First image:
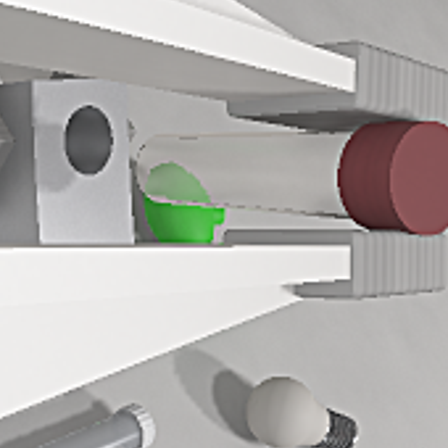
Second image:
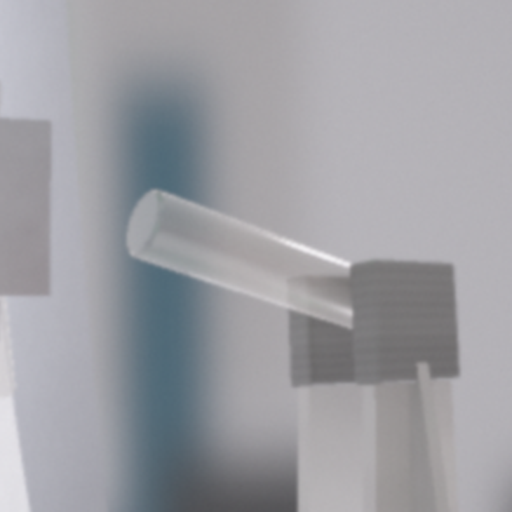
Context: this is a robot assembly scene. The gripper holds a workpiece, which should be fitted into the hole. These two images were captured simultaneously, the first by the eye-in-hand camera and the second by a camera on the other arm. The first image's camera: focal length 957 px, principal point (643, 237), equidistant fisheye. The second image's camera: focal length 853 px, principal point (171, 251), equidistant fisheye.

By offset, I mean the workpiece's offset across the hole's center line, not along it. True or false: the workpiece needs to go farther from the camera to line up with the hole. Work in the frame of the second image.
False

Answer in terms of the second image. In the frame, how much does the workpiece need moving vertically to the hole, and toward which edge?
3.3 mm, toward the top edge

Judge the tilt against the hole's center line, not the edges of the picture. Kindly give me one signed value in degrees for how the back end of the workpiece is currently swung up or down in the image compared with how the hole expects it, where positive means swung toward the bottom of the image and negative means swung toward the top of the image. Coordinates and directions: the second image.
+17°
